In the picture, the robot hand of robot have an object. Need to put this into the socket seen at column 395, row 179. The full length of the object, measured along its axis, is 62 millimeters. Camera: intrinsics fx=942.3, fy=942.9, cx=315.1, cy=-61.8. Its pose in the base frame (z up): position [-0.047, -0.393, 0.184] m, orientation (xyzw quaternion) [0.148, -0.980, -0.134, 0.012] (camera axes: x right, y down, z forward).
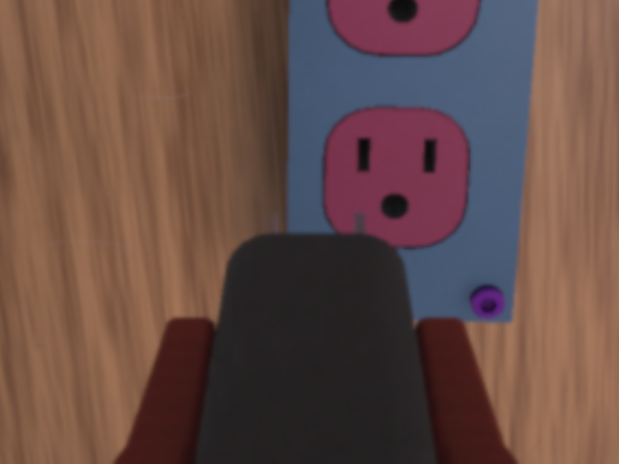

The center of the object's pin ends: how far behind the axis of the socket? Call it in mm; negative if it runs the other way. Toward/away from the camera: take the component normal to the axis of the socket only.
-11.2

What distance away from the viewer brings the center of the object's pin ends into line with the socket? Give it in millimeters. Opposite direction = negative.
11.2

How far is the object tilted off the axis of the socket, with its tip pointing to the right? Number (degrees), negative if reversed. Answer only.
-1.0

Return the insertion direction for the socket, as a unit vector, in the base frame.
[0.00, 0.00, -1.00]

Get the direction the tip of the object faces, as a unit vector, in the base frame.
[0.01, 0.03, -1.00]

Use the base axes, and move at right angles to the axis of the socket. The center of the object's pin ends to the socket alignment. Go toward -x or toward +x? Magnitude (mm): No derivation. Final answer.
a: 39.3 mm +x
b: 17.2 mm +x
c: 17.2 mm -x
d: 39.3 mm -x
c

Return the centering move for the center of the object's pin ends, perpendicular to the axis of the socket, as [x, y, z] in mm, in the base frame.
[-17.2, 5.5, 0.0]

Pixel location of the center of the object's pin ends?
[315, 261]

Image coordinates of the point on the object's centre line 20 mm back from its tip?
[315, 351]

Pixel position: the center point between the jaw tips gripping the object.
[315, 384]

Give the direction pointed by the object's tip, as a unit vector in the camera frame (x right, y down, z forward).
[0.00, -0.24, 0.97]

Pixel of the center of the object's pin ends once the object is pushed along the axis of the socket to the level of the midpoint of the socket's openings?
[319, 130]

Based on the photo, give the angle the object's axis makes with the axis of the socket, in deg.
1.7°
